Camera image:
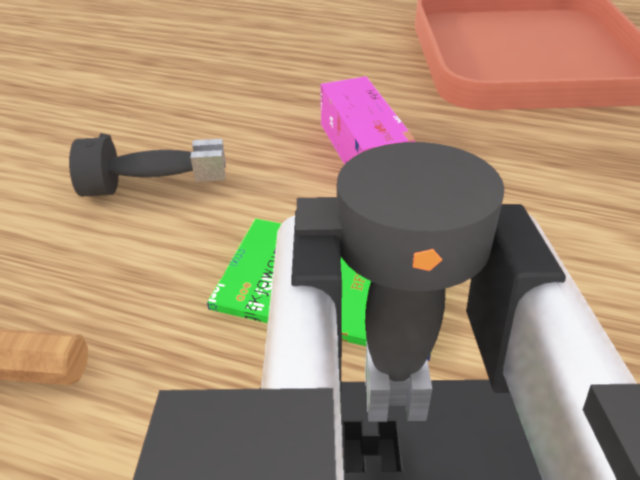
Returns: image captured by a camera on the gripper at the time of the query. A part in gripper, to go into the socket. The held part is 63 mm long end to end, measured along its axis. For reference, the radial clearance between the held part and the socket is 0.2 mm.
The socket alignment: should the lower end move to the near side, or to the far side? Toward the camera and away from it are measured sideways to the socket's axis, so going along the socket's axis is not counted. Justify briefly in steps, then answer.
Lower end at (394, 397), socket at (371, 444)
Gap along the axis ≈ 16.7 mm
Pushed straight in, it lands at (389, 433)
Its miss has a component of 14.3 px to the far side
Scale that way ≈ 3.63 px/mm
Offset = 14.3 / 3.63 = 3.9 mm
Answer: Near side
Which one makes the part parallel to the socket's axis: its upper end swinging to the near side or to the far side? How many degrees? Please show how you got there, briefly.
Lower end at (394, 397)
50 mm back along its center line: (412, 241)
If it were straight, that would be at (414, 244)
The difference has a component of 3.4 px to the far side
At about 3.81 px/mm, that's 3.4 / 3.81 = 0.9 mm
Its upper end leans asin(0.9 / 50) = 1° that way, so its lower end points to the near side
Answer: Near side, 1°
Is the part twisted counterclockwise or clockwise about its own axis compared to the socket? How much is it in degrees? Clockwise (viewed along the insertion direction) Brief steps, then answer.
Across its lower end, its midline runs from (367, 397) to (420, 397)
Matched to the socket, that would run from (367, 397) to (420, 397)
So it's rolled about 0°
Answer: 0°
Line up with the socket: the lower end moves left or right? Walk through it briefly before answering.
Lower end at (394, 397), socket at (371, 444)
Gap along the axis ≈ 16.7 mm
Pushed straight in, it lands at (389, 433)
Its miss has a component of 16.0 px right
Scale that way ≈ 3.98 px/mm
Offset = 16.0 / 3.98 = 4.0 mm
Answer: Left
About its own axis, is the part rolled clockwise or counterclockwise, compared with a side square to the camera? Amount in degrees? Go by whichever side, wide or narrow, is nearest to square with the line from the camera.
Counterclockwise, 12°
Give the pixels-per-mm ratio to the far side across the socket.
3.7
